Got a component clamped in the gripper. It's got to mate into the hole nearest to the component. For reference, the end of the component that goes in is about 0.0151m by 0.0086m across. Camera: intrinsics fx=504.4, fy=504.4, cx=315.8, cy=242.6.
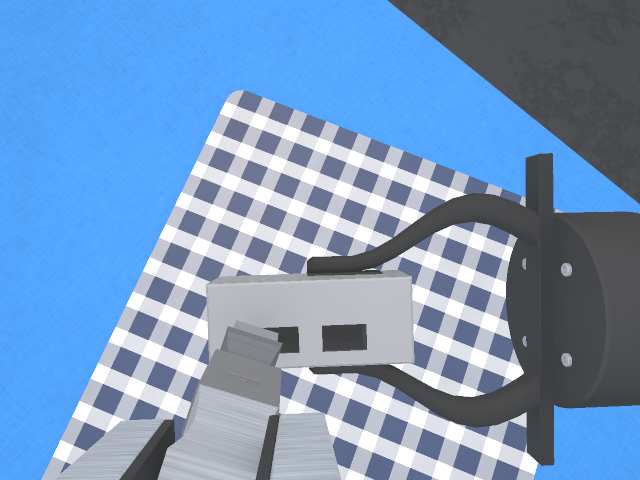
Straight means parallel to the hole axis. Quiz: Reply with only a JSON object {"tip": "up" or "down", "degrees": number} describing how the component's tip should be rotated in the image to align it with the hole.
{"tip": "down", "degrees": 3.1}
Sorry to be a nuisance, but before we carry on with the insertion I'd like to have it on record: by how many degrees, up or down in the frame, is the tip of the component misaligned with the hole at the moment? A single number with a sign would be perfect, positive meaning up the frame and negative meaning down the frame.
+3.1°
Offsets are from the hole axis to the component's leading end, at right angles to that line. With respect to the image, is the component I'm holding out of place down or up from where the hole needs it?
up
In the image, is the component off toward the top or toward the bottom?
Top
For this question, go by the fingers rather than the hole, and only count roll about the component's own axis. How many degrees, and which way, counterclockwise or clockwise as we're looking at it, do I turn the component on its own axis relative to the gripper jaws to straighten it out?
20.5 degrees counterclockwise
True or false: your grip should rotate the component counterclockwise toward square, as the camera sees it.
True
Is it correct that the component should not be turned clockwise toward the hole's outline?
Yes
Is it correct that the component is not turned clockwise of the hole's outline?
No
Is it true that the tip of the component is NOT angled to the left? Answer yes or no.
no
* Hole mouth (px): (276, 340)
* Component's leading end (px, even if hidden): (253, 337)
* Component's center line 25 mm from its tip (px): (247, 360)
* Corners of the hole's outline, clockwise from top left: (254, 329), (297, 327), (298, 351), (255, 353)
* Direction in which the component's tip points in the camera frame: [-0.05, -0.08, 1.00]
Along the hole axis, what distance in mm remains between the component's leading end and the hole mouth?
Hard to tell from nearly end-on: about 0 to 9 mm. A side view would help.
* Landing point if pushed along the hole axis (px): (255, 334)
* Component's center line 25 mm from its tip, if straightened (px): (244, 356)
